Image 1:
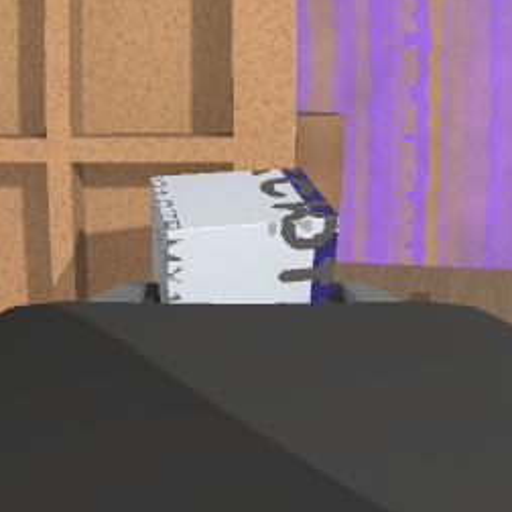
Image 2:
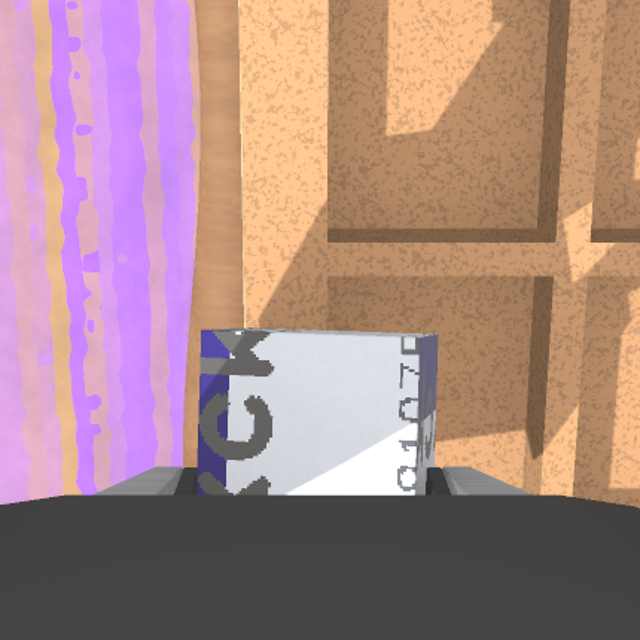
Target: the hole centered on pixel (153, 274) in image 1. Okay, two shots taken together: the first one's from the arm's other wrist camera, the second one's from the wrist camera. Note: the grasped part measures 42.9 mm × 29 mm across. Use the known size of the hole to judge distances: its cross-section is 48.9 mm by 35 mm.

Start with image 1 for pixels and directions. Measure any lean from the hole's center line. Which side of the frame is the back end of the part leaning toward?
Right
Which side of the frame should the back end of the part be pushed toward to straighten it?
Left
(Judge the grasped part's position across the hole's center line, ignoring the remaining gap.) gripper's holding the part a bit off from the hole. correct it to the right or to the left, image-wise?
to the left
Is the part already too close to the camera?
Yes
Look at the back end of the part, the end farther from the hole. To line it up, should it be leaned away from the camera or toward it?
Toward it
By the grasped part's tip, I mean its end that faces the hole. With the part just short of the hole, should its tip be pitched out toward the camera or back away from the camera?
Back away from the camera
